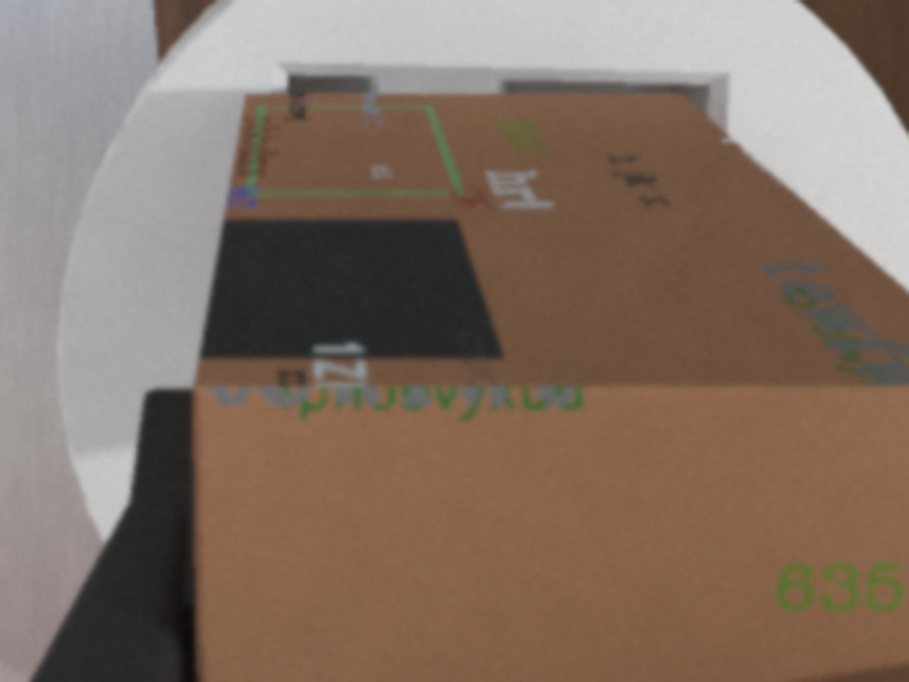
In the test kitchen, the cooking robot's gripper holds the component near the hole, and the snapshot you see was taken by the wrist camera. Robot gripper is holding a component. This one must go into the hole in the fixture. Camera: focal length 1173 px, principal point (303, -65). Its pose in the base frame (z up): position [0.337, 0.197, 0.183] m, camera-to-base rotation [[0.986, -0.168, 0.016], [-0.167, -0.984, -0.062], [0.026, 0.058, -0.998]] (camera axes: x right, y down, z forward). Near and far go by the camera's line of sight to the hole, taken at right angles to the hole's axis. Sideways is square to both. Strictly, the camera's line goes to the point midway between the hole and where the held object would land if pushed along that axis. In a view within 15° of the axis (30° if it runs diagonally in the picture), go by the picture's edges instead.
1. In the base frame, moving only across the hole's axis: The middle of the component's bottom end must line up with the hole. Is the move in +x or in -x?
+x
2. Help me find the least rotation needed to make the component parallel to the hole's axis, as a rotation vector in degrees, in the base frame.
[-4, 2, 0]
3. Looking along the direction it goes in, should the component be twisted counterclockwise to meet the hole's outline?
No.
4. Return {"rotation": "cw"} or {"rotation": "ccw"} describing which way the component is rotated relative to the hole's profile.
{"rotation": "ccw"}
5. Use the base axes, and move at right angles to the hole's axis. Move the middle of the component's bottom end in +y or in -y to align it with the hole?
-y
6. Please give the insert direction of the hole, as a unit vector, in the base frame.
[0.00, 0.00, -1.00]
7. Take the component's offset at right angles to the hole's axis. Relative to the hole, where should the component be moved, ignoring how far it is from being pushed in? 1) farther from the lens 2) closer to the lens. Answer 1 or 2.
1
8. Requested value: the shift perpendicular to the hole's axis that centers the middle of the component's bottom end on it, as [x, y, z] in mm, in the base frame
[5.5, -1.2, 0.0]
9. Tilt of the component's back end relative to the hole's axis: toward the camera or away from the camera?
away
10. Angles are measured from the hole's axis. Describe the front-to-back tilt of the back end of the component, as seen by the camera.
Leaning away from the camera
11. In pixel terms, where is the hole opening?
(496, 226)
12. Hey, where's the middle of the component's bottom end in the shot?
(459, 232)
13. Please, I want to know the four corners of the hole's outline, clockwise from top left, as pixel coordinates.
(287, 76), (715, 86), (701, 371), (279, 364)
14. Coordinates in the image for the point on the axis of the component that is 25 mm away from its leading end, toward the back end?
(488, 318)
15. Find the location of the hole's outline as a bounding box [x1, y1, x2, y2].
[279, 76, 715, 371]
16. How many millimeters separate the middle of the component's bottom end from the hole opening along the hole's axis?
3.4 mm
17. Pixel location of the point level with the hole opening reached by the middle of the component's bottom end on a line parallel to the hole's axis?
(456, 224)
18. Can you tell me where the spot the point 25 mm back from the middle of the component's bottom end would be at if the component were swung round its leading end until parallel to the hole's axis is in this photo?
(494, 300)
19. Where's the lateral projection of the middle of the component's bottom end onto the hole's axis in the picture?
(501, 233)
